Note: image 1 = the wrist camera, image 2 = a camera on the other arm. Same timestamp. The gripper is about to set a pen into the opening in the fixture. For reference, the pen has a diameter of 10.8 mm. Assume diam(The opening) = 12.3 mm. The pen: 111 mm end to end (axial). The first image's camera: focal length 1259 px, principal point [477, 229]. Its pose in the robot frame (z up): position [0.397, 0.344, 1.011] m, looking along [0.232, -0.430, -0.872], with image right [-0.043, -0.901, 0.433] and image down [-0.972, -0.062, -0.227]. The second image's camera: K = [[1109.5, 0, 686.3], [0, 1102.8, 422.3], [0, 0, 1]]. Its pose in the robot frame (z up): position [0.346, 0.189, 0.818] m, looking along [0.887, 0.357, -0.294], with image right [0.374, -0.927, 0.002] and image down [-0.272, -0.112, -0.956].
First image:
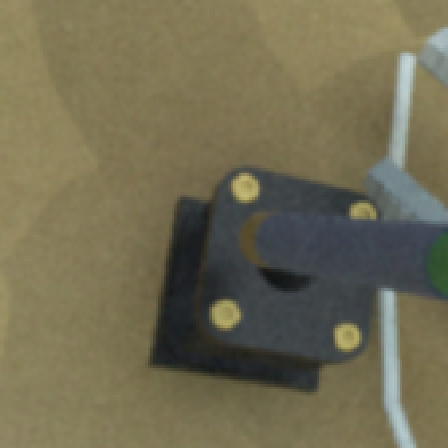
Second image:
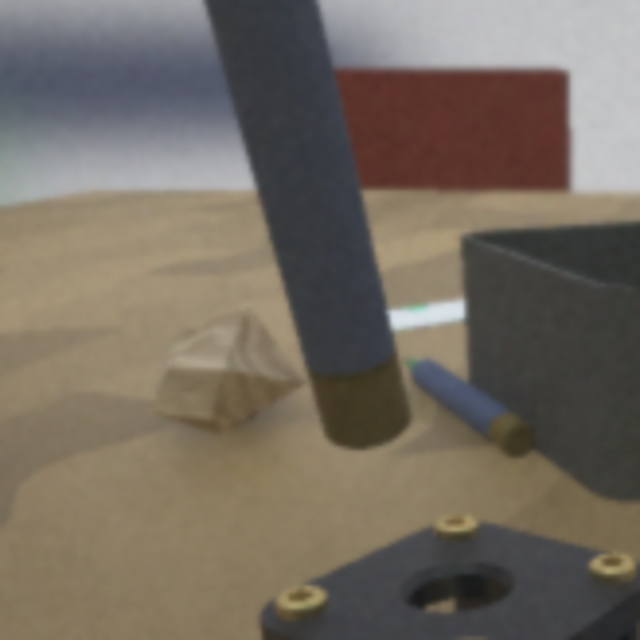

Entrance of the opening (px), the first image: [288, 258]
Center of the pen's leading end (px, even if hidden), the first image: [264, 238]
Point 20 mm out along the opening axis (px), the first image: [318, 238]
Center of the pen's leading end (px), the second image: [370, 430]
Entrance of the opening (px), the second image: [458, 585]
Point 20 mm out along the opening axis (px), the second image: [448, 437]
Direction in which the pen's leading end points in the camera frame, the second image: [0.06, 0.85, 0.52]
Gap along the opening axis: 19.8 mm
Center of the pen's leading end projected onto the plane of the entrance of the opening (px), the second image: [382, 574]
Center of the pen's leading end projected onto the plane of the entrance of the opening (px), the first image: [237, 259]
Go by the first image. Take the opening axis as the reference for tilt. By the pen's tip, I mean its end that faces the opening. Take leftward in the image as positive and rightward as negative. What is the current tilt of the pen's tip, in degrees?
3°
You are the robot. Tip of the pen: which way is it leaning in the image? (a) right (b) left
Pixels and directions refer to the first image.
b
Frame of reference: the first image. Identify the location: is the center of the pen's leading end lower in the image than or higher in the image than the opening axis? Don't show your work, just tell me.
Lower
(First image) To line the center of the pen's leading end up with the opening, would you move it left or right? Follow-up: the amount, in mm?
Right, 11.1 mm
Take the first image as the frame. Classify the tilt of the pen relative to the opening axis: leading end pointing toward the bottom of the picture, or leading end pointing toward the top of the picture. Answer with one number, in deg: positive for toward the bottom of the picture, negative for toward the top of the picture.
-15
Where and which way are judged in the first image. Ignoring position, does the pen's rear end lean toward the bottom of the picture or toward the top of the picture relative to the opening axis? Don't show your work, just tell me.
Down
